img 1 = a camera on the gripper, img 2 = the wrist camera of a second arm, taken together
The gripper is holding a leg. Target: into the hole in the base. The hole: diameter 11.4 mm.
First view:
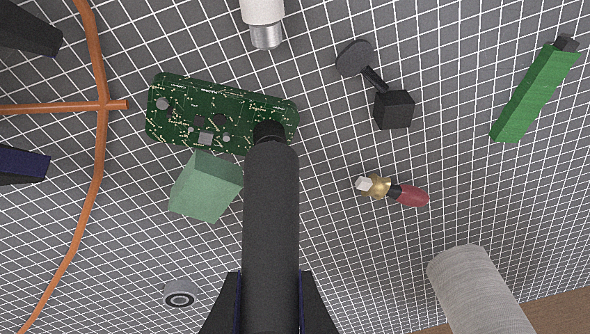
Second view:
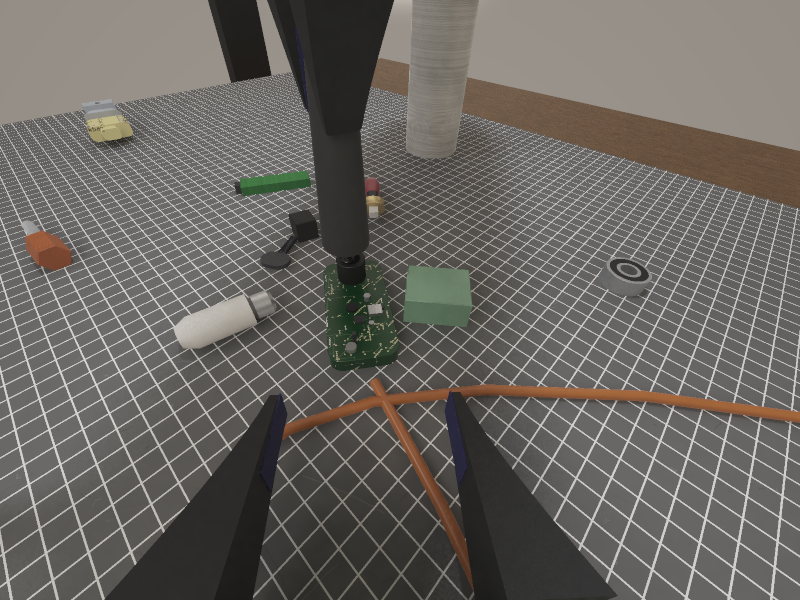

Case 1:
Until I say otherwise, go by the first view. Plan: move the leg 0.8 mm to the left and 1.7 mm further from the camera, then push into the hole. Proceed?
No. Swing the leg's rear end 5° to the right and 2° further from the camera, pivoting on its tip. Then make that move, and guide it straight in.
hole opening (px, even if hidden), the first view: [271, 149]
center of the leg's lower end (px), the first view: [272, 147]
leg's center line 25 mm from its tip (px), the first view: [271, 177]
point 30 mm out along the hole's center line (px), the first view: [276, 187]
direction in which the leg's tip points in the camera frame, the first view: [-0.04, -0.64, 0.77]
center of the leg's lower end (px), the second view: [347, 257]
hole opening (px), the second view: [350, 258]
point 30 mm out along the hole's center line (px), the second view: [346, 217]
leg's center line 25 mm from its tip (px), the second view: [344, 226]
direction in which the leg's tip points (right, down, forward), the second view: [-0.03, 0.62, 0.78]
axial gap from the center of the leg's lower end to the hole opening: 0.6 mm
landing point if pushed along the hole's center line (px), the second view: [347, 258]
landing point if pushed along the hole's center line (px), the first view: [272, 146]
